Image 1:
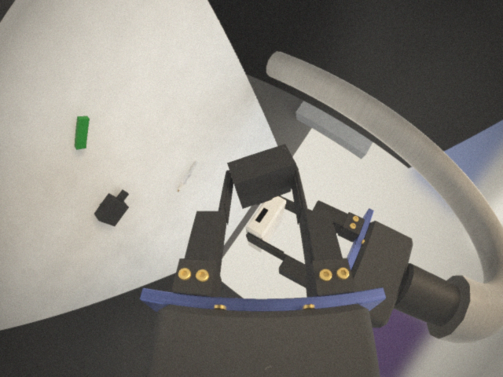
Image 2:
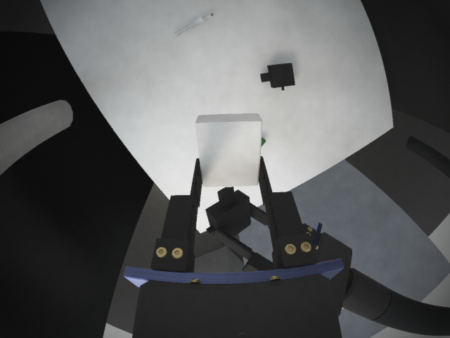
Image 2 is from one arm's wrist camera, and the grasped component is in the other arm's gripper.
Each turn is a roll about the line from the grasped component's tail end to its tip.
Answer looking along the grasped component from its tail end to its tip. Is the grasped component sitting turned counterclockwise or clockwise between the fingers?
counterclockwise
